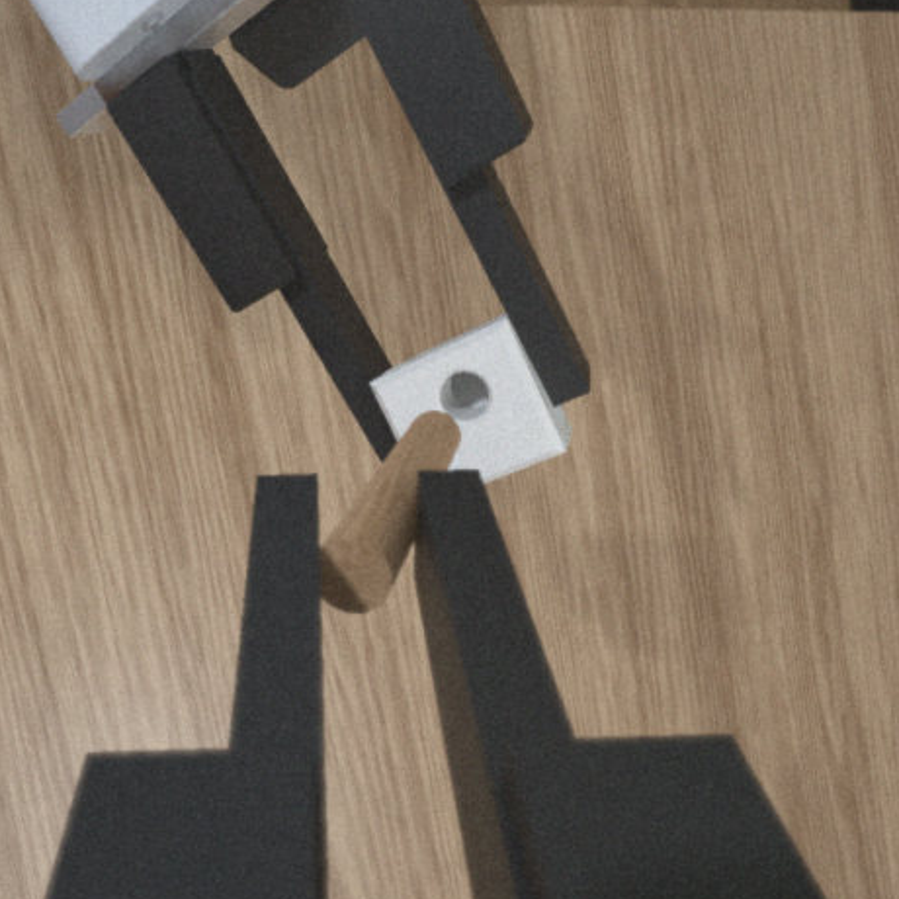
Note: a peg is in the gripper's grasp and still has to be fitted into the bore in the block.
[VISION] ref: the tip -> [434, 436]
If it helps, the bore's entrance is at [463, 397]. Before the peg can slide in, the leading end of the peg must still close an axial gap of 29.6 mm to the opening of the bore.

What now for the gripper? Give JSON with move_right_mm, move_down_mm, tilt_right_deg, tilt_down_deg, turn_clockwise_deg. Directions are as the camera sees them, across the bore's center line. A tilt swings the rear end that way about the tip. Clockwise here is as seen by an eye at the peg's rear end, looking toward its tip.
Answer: {"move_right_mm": -0.1, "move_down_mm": -1.3, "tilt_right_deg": -4, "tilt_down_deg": 0, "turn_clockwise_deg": 0}
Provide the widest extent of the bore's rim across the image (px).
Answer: 50 px
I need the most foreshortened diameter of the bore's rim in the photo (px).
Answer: 49 px
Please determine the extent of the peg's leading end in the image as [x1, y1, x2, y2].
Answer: [408, 410, 461, 461]
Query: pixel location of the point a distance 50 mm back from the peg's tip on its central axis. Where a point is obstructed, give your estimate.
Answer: [379, 529]
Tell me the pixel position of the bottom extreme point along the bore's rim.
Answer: [461, 421]
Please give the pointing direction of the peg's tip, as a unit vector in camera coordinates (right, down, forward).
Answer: [0.28, -0.35, 0.90]
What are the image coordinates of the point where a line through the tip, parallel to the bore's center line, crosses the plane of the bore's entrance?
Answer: [463, 402]
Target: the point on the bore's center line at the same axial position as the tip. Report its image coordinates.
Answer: [434, 429]
